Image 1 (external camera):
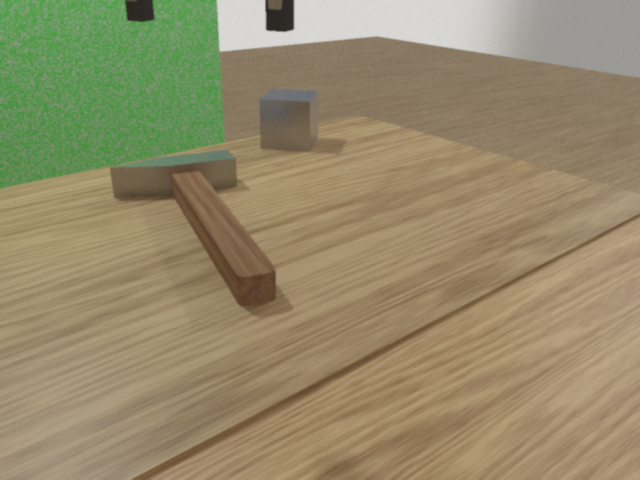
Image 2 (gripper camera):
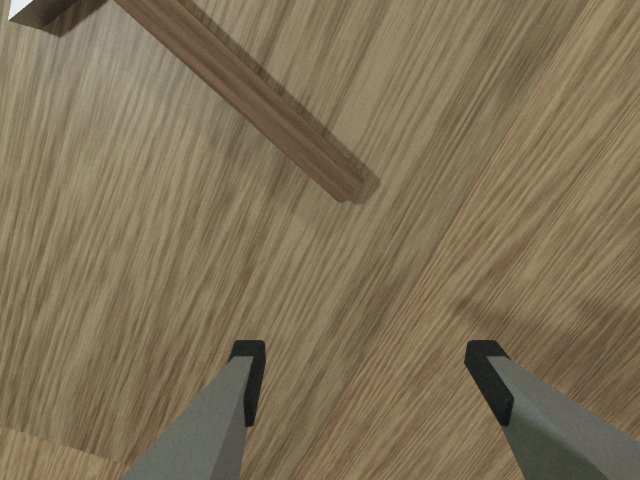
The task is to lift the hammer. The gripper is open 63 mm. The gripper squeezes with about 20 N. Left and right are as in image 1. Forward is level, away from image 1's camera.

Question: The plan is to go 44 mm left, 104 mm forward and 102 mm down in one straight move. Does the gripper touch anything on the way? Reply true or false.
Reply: false
